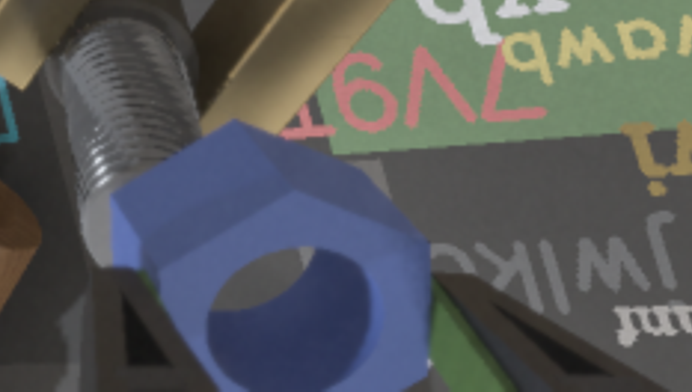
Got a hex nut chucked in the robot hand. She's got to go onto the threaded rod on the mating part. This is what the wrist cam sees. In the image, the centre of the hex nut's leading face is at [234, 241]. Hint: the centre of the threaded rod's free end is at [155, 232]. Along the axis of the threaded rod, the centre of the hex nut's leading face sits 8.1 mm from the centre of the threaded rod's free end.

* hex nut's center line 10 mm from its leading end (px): [293, 321]
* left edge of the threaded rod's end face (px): [84, 240]
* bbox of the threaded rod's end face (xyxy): [83, 171, 228, 293]
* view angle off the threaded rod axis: 31 deg
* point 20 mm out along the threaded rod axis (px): [185, 380]
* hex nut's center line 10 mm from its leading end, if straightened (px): [255, 315]
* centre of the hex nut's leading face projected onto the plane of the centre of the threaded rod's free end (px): [219, 187]
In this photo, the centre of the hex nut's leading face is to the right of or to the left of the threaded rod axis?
right
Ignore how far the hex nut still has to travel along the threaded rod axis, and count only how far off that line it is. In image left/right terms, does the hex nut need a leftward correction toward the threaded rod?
Yes
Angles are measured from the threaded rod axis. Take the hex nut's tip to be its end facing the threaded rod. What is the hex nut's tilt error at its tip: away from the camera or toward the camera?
The tip is off by 6° toward the camera.
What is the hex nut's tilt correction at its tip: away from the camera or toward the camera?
The tip needs 6° away from the camera.
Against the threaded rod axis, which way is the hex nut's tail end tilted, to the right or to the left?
right
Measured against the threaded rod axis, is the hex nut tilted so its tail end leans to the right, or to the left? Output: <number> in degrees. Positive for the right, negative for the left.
14
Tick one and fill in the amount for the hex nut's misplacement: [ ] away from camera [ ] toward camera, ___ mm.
Toward camera, 3.5 mm
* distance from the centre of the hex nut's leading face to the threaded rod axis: 6.8 mm
